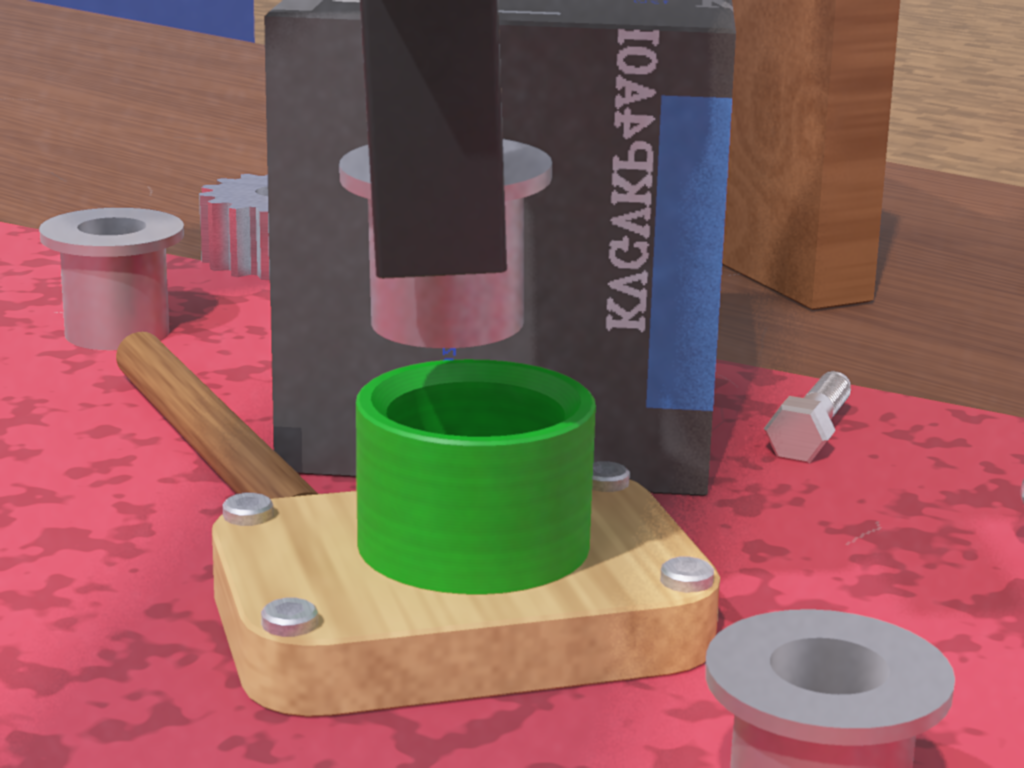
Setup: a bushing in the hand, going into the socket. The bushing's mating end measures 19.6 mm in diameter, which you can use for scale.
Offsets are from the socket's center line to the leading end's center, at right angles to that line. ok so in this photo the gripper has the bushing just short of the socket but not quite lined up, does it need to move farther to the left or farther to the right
farther to the right

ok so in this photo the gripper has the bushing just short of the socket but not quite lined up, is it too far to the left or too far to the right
too far to the left
